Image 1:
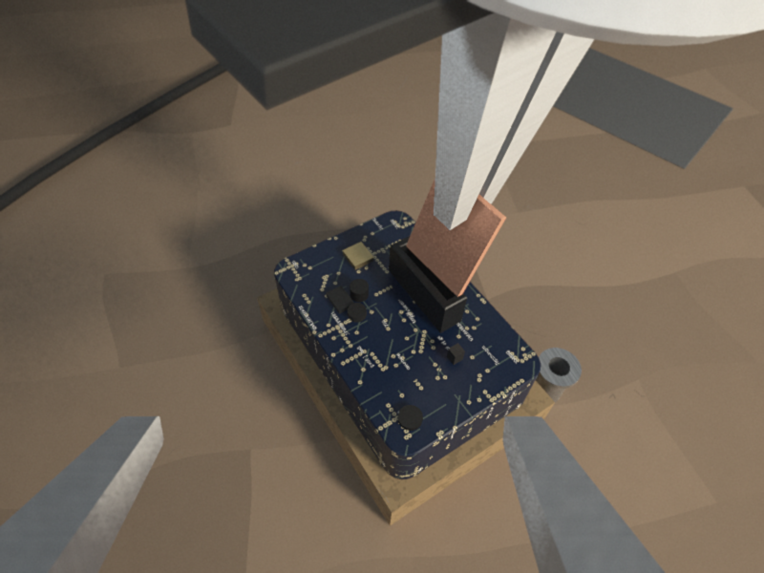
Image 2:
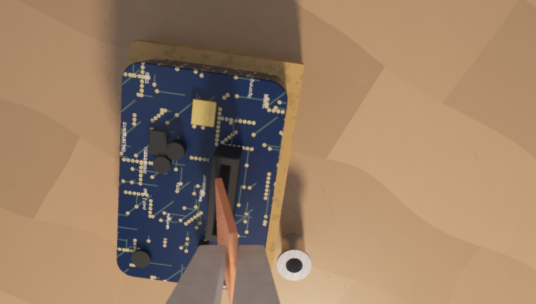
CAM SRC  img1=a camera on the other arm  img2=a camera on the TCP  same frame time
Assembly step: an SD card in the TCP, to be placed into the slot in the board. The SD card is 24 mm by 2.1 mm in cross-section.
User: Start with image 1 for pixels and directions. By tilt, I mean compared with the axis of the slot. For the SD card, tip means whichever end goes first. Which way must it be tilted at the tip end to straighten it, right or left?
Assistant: right

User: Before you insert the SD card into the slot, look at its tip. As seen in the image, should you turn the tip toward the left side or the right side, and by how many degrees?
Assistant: The right side, 13.1 degrees

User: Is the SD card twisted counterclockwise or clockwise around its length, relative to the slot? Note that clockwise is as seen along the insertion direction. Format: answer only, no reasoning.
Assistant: counterclockwise

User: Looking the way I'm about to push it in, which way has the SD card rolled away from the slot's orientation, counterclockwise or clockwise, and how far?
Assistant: Counterclockwise, 7.7°.

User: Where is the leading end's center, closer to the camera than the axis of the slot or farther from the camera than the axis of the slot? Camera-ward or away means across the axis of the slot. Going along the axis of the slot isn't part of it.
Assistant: closer

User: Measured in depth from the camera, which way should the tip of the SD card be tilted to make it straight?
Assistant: Away from the camera

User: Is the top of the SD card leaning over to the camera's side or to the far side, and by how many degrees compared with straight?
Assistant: To the far side, 8.7 degrees.
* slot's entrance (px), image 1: (427, 269)
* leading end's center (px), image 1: (433, 270)
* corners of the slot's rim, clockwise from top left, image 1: (401, 246), (409, 242), (455, 294), (447, 299)
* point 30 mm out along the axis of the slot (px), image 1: (437, 202)
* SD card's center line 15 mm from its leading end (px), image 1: (450, 235)
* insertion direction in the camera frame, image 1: [-0.02, 0.59, 0.80]
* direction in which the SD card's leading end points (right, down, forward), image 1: [-0.27, 0.65, 0.71]
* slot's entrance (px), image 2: (221, 201)
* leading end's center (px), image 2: (219, 211)
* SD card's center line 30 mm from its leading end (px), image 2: (233, 269)
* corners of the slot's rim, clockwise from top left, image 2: (220, 164), (230, 165), (222, 235), (212, 234)
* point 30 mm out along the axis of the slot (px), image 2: (204, 248)
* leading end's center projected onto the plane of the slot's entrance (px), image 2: (220, 208)
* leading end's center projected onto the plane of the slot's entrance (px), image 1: (432, 275)
